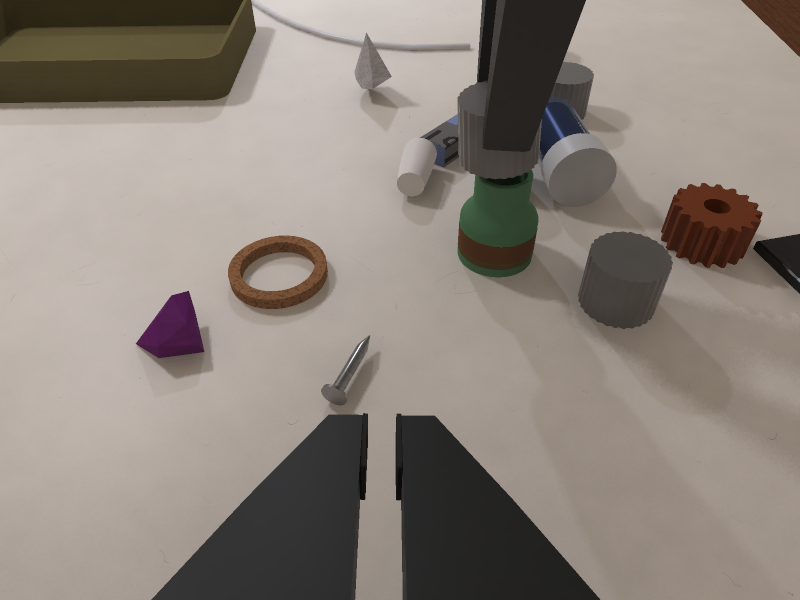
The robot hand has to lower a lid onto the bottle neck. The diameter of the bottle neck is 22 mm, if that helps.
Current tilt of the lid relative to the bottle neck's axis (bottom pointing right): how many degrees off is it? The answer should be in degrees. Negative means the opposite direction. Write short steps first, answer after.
Bottom at (498, 157)
10 mm back along its center line: (499, 132)
If it were straight, that would be at (501, 132)
The difference has a component of 2.2 px left
At about 2.83 px/mm, that's 2.2 / 2.83 = 0.8 mm
Its top leans asin(0.8 / 10) = 5° that way, so its bottom points right
Final answer: 5
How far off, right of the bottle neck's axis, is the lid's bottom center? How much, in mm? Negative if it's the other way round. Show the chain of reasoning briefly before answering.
Bottom at (498, 157), bottle neck at (504, 172)
Gap along the axis ≈ 8.5 mm
Pushed straight on, it lands at (496, 177)
Its miss has a component of 7.6 px left
Scale that way ≈ 2.66 px/mm
Offset = 7.6 / 2.66 = 2.9 mm
Final answer: -2.9
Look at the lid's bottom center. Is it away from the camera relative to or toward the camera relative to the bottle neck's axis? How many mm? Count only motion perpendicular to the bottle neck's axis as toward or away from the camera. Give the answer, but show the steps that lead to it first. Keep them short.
Bottom at (498, 157), bottle neck at (504, 172)
Gap along the axis ≈ 8.5 mm
Pushed straight on, it lands at (496, 177)
Its miss has a component of 5.9 px toward the camera
Scale that way ≈ 1.44 px/mm
Offset = 5.9 / 1.44 = 4.1 mm
Final answer: Toward, 4.1 mm
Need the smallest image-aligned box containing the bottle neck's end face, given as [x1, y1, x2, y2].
[476, 157, 532, 187]
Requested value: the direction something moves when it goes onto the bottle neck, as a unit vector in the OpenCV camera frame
[0.01, 0.72, 0.69]
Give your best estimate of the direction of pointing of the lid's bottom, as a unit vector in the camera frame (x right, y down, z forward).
[0.09, 0.72, 0.69]
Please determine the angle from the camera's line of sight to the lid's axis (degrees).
59°
